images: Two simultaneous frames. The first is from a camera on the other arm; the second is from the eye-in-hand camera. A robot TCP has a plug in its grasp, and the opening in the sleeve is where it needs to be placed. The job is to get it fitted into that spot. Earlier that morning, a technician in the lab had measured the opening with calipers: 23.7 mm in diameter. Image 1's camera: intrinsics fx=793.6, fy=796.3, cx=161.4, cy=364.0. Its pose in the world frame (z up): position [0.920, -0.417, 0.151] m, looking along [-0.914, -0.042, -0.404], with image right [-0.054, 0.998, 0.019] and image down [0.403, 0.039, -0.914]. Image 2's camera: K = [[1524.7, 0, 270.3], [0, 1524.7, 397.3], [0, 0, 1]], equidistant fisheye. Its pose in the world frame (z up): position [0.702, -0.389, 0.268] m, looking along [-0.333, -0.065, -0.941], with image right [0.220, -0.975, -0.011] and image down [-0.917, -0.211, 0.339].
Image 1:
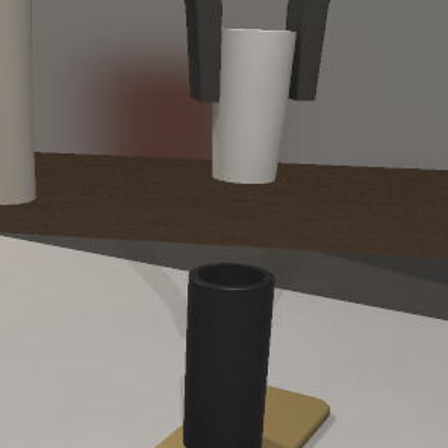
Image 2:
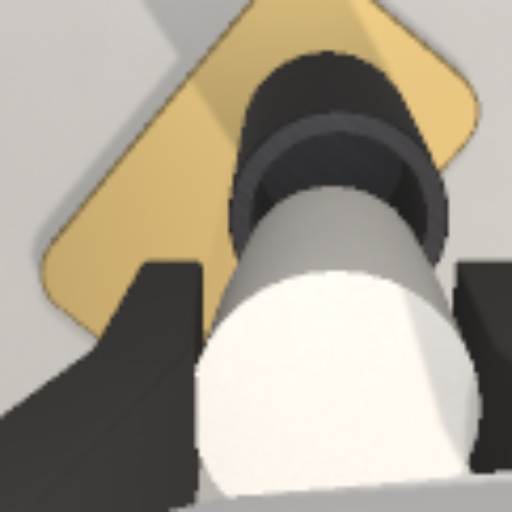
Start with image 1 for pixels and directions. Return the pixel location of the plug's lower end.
[243, 177]
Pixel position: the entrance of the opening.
[231, 275]
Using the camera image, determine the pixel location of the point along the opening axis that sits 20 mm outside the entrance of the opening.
[234, 217]
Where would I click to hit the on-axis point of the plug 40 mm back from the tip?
[254, 44]
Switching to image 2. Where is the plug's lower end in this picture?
[332, 274]
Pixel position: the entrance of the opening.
[339, 219]
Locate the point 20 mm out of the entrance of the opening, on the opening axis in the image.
[344, 256]
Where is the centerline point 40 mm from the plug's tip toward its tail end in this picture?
[334, 395]
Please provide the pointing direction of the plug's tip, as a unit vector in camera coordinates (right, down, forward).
[0.03, -0.34, 0.94]
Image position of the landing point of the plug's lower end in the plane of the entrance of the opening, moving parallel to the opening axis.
[325, 209]
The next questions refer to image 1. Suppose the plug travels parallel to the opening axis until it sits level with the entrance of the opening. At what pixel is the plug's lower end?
[237, 276]
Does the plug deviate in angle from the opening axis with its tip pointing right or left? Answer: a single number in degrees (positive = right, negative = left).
-1.2
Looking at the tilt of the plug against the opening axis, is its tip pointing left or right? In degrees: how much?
Left, 1.2°
